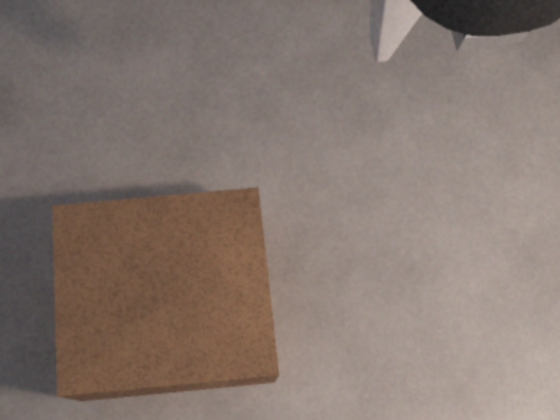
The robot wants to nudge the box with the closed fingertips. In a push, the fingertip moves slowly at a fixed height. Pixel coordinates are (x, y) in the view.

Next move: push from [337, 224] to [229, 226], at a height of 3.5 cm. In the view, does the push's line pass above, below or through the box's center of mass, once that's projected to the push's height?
Above it

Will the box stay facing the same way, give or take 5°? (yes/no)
no
